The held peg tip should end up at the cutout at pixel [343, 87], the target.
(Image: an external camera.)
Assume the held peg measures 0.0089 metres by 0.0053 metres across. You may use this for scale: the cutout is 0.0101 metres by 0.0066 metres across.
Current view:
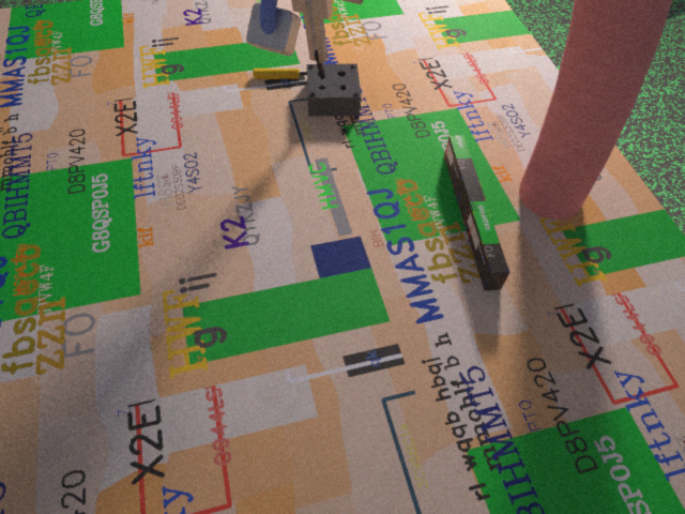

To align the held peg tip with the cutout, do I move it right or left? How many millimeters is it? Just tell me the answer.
Right, 24 mm

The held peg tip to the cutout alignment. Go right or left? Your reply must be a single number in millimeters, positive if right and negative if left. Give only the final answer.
24

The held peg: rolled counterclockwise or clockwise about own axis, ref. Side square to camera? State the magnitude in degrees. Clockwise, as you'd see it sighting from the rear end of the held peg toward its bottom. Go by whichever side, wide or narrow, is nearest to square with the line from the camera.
Can't tell exactly from this view: somewhere between 72.0° clockwise and 19.0° clockwise. A closer look or another angle would help.

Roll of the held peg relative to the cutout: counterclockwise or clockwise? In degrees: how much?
Can't tell exactly from this view: probably between 49.0° clockwise and 3.0° counterclockwise. A closer look or another angle would help.

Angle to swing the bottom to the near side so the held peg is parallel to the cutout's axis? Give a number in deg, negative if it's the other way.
16.8

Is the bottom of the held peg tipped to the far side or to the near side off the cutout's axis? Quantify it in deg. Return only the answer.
Far side, 16.8°

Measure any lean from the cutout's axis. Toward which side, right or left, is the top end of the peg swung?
left

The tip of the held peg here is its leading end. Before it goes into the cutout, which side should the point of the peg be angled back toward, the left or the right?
It should be angled back toward the left.

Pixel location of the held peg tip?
[322, 76]

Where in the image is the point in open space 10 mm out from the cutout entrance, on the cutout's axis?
[343, 80]

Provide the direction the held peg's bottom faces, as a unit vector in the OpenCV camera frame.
[0.13, 0.31, 0.94]

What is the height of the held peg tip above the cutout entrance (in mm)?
12 mm

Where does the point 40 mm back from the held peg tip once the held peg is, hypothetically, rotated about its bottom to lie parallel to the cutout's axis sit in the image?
[323, 47]

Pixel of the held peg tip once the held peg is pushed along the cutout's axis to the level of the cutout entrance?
[322, 85]
